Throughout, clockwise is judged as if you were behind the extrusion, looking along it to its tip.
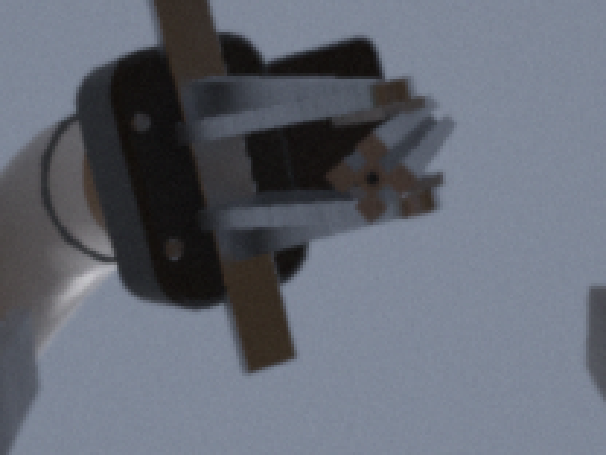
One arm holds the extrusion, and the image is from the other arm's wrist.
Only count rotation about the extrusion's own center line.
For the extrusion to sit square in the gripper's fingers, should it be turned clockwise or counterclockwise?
counterclockwise

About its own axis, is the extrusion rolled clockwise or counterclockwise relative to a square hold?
clockwise
